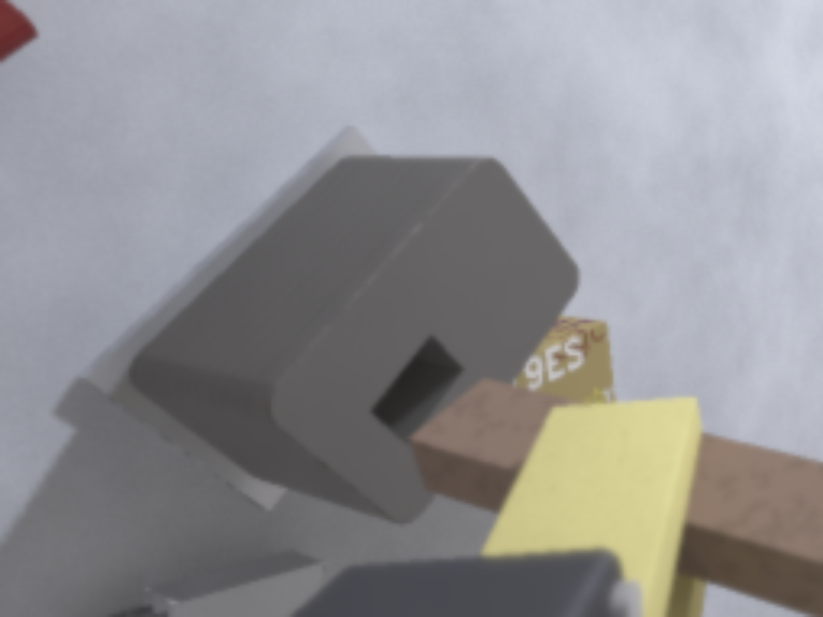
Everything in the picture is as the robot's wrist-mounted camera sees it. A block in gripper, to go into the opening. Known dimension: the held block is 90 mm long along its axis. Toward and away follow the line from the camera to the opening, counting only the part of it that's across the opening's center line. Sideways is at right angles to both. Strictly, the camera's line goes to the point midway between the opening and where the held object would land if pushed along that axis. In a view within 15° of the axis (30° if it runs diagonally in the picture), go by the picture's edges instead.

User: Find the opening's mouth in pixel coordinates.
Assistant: (419, 389)

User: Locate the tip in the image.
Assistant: (451, 431)

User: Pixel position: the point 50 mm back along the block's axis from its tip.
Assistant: (729, 510)

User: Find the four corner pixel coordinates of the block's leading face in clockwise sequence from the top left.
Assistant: (410, 438), (476, 385), (487, 424), (424, 479)

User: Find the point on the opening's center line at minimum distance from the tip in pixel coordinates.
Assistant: (508, 407)

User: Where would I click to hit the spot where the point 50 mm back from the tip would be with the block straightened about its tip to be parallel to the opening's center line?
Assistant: (713, 491)

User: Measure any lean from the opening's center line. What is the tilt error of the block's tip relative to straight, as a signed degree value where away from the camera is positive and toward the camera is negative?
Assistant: -5.8°

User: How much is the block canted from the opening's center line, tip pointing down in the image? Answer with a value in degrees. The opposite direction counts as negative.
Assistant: -2.2

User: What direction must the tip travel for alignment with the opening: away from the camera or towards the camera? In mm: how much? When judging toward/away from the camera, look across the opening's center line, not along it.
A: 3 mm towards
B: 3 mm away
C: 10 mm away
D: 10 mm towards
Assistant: C

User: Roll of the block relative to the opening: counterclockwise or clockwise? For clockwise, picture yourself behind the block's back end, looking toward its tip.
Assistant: Clockwise

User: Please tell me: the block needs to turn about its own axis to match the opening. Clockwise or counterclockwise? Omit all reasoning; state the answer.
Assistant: Counterclockwise
